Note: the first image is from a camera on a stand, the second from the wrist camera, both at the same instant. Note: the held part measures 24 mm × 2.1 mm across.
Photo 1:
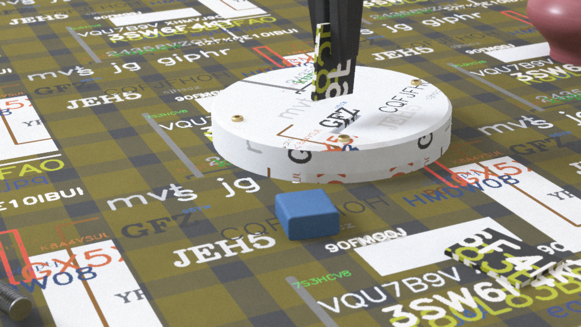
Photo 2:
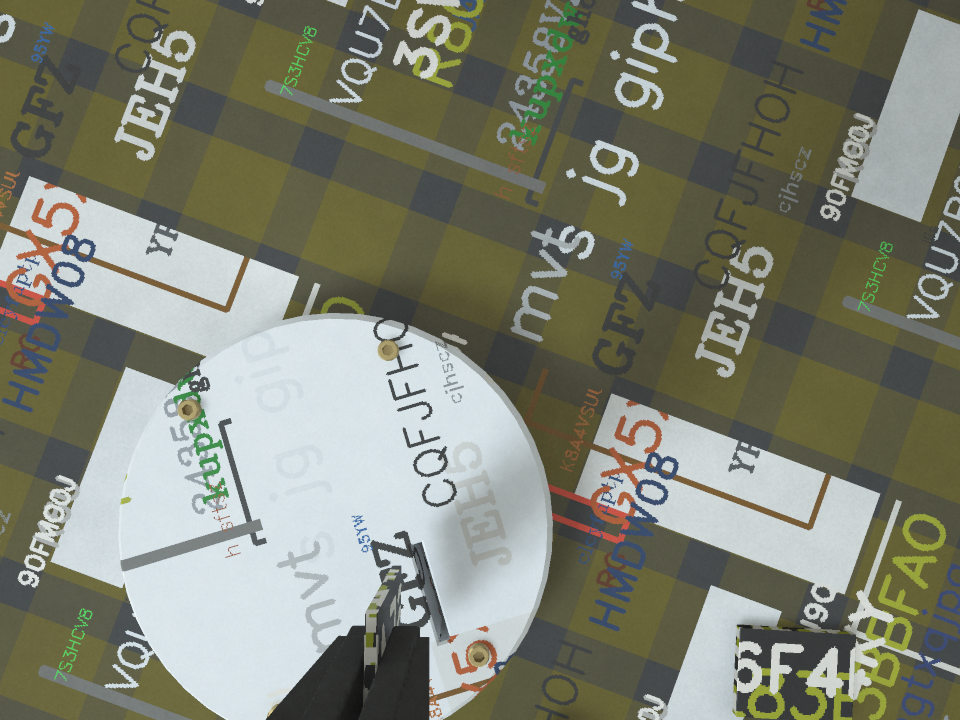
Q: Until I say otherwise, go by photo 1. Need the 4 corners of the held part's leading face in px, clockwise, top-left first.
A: [310, 100], [349, 92], [352, 93], [314, 101]

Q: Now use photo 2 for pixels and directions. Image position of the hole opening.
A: [430, 592]

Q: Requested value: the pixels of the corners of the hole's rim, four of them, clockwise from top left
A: [410, 546], [421, 542], [450, 639], [439, 643]

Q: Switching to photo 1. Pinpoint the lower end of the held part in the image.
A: [332, 96]

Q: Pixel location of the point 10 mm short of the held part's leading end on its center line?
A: [334, 73]

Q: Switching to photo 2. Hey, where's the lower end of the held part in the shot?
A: [396, 620]

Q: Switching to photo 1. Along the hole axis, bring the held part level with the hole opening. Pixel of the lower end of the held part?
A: [332, 120]

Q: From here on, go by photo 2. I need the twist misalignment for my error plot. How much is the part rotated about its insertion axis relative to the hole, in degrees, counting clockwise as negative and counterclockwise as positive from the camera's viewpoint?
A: -17°

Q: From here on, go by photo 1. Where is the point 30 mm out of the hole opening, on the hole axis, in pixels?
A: [347, 55]

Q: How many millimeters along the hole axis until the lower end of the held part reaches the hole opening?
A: 10.5 mm

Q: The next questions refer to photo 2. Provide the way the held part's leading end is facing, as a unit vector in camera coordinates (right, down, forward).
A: [-0.02, 0.14, 0.99]

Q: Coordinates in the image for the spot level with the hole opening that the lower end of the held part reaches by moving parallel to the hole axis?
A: [402, 600]

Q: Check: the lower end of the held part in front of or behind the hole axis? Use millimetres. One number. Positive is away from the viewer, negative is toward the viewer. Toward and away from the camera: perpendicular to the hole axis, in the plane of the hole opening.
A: 3.4

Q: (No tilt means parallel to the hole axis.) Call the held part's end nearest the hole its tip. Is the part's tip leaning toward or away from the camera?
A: It's leaning away from the camera.

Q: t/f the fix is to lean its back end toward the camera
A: false

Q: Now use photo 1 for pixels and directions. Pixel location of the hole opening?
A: [346, 123]

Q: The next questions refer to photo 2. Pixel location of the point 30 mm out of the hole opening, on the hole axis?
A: [417, 661]

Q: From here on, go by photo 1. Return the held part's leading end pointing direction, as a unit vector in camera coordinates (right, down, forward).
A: [-0.08, 0.94, 0.33]

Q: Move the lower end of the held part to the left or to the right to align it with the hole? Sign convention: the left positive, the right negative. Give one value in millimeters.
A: -6.2

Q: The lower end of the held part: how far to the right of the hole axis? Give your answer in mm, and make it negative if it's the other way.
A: -6.2
